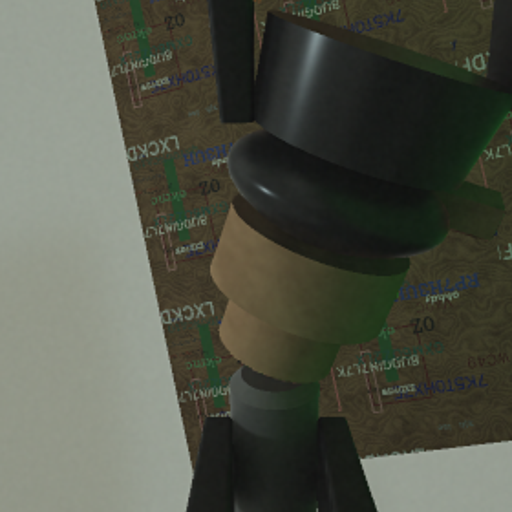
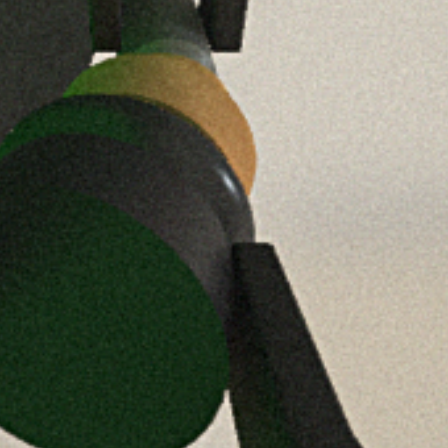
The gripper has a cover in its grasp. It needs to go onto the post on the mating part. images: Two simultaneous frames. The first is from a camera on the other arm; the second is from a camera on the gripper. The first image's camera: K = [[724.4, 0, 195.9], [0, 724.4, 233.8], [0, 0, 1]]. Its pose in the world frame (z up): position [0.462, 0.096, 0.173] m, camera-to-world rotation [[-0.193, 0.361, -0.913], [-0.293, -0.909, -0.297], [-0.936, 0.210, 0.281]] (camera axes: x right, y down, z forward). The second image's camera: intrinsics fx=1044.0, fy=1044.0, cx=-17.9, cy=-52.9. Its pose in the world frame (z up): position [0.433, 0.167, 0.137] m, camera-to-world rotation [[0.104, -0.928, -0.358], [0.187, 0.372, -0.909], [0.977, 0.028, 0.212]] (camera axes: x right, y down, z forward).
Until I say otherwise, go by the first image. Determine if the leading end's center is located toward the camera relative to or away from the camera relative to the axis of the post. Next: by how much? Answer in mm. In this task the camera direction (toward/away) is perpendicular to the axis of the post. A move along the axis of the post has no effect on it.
away, 2 mm
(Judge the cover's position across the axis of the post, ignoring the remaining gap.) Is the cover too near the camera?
No
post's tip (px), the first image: [274, 373]
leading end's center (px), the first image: [274, 348]
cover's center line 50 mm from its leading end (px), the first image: [389, 55]
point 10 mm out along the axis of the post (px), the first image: [273, 319]
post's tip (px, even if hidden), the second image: [169, 88]
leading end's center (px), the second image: [171, 110]
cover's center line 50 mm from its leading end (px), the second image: [61, 325]
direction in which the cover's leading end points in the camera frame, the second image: [0.39, -0.34, 0.86]
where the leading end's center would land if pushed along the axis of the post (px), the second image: [168, 99]
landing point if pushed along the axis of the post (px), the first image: [274, 367]
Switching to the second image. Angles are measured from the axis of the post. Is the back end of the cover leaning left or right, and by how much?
Left, 19°
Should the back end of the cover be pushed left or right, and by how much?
Right, 19°
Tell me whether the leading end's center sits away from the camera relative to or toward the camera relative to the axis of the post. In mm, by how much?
away, 2 mm
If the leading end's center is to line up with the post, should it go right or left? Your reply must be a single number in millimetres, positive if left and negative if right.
0
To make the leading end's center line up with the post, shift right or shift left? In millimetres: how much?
0 mm
